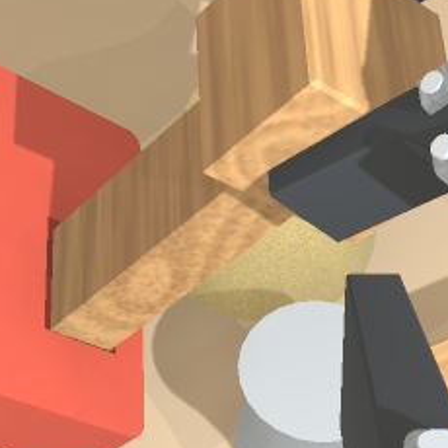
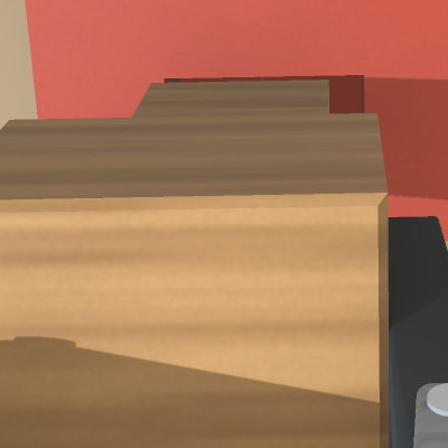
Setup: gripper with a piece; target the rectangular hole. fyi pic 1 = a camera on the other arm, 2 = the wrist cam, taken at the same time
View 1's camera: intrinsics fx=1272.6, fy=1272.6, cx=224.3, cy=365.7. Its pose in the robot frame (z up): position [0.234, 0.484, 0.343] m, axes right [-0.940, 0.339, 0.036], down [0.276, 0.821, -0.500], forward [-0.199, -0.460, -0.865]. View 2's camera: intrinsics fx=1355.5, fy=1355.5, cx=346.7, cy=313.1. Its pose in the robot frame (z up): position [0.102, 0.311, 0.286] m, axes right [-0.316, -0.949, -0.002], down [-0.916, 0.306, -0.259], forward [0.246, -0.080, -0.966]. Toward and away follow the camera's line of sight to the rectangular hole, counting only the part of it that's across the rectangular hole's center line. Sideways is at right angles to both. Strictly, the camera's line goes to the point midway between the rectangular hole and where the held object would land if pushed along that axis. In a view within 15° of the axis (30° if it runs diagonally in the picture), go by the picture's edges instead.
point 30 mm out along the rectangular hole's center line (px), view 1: (149, 231)
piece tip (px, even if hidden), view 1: (79, 291)
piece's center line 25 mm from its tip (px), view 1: (134, 246)
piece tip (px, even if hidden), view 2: (242, 130)
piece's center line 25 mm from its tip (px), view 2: (233, 168)
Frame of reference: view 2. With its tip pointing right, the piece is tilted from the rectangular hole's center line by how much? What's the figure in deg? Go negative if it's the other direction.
0
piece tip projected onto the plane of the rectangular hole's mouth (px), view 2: (243, 127)
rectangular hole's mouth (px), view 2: (266, 138)
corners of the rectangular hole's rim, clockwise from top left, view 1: (47, 216), (115, 245), (115, 354), (44, 328)
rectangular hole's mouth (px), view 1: (81, 284)
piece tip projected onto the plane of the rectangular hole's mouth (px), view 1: (74, 295)
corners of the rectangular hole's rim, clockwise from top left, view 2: (164, 78), (364, 74), (365, 195), (172, 198)
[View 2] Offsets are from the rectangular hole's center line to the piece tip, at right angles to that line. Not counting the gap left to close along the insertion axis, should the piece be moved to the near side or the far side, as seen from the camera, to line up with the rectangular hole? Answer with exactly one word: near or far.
far
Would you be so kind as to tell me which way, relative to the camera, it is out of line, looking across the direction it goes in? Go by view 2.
Toward the camera
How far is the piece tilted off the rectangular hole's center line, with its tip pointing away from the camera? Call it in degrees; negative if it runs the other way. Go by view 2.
1
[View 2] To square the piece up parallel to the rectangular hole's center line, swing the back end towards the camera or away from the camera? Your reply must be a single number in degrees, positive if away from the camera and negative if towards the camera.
1
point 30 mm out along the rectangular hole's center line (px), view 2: (258, 189)
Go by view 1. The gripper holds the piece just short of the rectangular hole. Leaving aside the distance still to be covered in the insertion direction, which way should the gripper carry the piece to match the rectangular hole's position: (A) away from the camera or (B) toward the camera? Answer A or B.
A
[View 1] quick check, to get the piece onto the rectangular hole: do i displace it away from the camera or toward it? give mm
away from the camera, 4.5 mm
